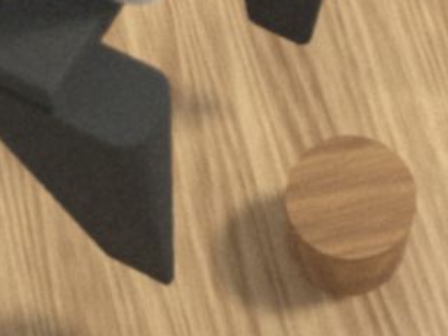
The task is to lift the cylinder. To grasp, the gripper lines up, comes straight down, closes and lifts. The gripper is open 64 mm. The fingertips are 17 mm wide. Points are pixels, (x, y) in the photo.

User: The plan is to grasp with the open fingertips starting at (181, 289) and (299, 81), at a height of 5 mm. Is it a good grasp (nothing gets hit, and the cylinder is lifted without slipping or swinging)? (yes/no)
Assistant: no
